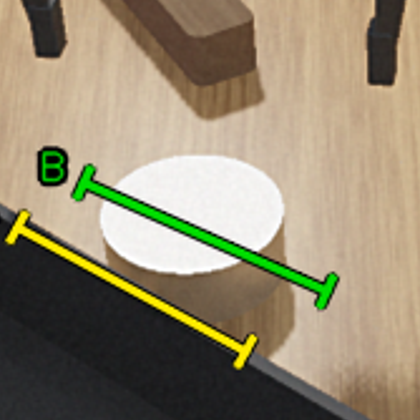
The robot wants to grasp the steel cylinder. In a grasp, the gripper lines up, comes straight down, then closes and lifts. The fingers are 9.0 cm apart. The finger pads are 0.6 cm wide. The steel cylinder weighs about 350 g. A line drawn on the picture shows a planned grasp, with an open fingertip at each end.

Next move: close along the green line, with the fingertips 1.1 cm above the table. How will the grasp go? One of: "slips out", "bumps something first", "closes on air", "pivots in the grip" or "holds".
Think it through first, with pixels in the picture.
Open fingertips: [83, 182] and [326, 291]
Way in: clear.
The fingers overlap it by 1.0 cm from their tips.
Width at the pads: 5.2 cm
Once gripped, the pads press on it head-on.
Weight: about 350 g
Center of mass: [194, 238], 0.2 cm horizontally from the middle of where it's gripped
The pads can hold that.
Answer: holds
